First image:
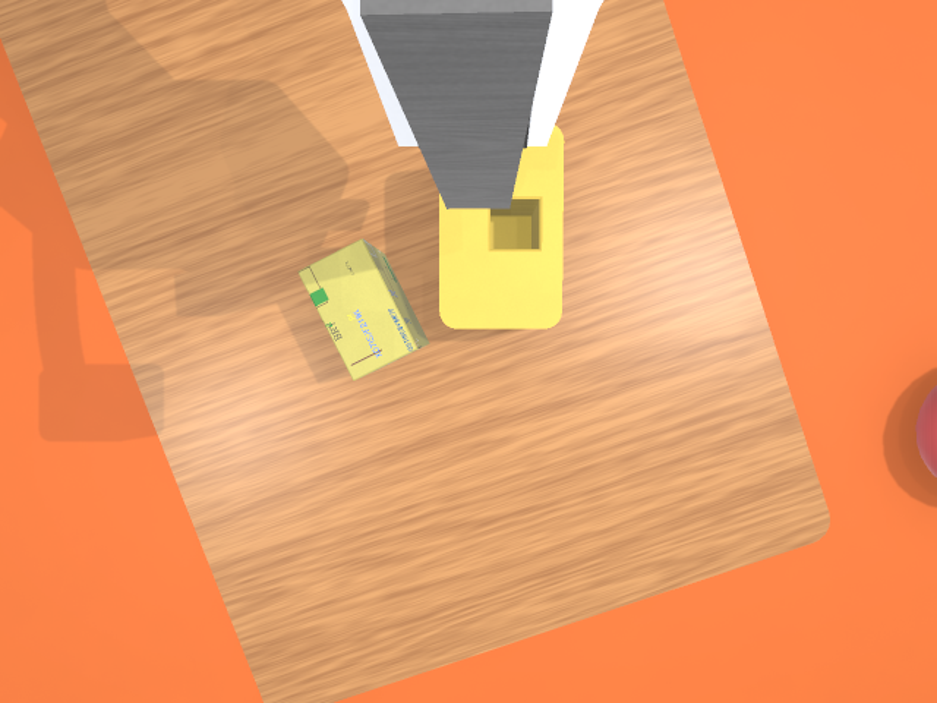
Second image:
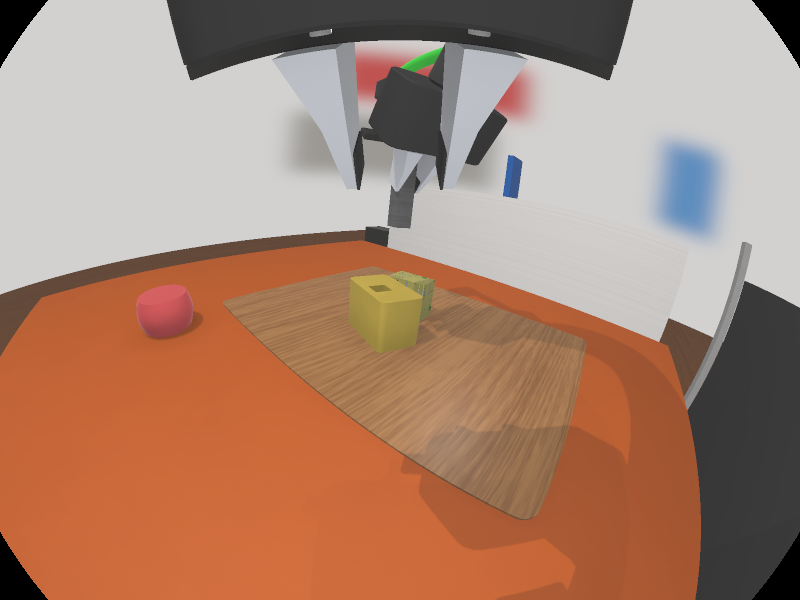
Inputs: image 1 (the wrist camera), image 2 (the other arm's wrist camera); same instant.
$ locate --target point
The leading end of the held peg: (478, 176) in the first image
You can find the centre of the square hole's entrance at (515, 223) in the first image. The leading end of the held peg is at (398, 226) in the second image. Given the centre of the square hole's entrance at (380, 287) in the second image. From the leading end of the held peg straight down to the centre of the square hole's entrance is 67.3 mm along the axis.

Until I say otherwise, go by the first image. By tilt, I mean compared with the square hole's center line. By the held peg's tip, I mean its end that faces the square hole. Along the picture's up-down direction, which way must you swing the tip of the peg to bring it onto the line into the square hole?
Downward

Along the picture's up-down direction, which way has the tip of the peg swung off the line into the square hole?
Upward

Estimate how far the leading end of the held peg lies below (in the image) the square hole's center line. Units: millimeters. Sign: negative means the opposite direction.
-0.5

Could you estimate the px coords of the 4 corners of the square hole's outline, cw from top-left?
(490, 199), (540, 198), (539, 248), (490, 248)

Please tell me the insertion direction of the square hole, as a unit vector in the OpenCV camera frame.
[0.02, -0.06, 1.00]

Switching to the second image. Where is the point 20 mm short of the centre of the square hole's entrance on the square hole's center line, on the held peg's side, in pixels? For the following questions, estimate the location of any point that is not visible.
(382, 270)

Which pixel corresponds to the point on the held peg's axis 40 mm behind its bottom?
(402, 189)

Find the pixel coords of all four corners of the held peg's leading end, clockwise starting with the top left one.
(387, 225), (401, 226), (410, 228), (395, 227)

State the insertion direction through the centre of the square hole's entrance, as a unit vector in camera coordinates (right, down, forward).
[-0.11, 0.93, 0.36]

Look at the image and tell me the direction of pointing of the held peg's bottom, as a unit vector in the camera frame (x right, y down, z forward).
[-0.10, 0.94, 0.33]

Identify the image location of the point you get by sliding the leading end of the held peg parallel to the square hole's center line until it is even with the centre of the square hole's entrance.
(392, 286)

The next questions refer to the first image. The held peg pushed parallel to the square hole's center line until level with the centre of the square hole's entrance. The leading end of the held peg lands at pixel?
(479, 222)
